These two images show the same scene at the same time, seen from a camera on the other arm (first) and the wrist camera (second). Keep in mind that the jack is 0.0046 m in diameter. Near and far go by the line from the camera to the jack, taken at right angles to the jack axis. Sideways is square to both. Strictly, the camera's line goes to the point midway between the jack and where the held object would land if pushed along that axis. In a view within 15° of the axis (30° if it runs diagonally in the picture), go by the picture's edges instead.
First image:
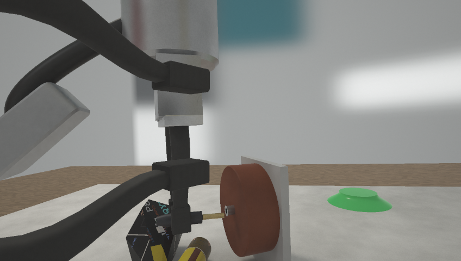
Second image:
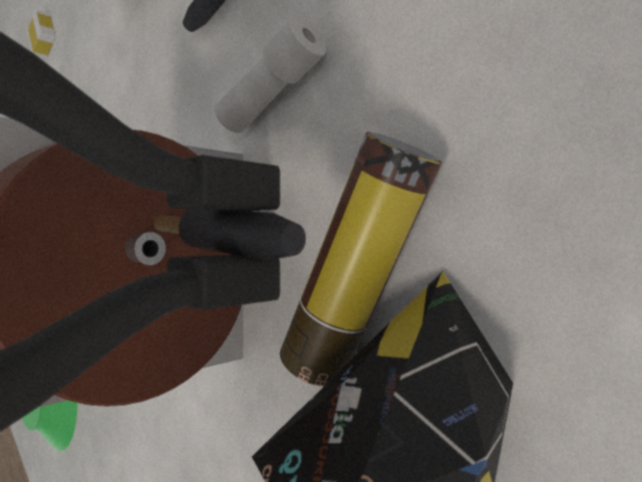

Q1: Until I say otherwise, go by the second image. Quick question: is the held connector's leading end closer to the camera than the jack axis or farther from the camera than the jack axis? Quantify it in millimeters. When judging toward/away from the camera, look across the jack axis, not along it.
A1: farther, 1 mm
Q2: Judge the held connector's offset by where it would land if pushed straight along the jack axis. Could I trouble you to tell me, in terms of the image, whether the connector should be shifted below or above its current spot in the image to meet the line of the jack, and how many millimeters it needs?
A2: Below, 7 mm
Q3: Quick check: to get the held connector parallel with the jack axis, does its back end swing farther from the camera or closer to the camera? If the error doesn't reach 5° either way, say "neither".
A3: neither
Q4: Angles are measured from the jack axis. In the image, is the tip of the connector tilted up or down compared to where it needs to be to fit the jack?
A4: up
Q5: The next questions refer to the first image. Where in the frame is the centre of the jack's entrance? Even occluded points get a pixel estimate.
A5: [226, 210]
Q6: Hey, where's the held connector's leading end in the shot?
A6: [224, 215]
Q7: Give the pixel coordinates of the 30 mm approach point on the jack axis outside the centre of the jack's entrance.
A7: [189, 216]
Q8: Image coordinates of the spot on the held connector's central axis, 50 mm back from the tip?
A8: [158, 221]
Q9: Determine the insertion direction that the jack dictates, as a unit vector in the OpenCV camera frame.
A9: [0.95, -0.04, 0.32]
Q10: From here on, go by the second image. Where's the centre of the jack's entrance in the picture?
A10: [150, 248]
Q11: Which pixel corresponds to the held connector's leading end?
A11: [160, 222]
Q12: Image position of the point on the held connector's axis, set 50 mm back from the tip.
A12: [288, 238]
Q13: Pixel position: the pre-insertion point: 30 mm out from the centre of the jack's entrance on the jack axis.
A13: [218, 252]
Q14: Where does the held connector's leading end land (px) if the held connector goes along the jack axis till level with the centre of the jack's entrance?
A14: [152, 223]
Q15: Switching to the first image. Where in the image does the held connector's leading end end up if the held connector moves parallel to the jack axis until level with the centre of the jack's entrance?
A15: [228, 214]
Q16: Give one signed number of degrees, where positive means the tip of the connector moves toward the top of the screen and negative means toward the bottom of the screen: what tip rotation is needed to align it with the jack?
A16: 3.6
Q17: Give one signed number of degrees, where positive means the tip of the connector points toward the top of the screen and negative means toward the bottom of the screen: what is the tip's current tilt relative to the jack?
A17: -3.6
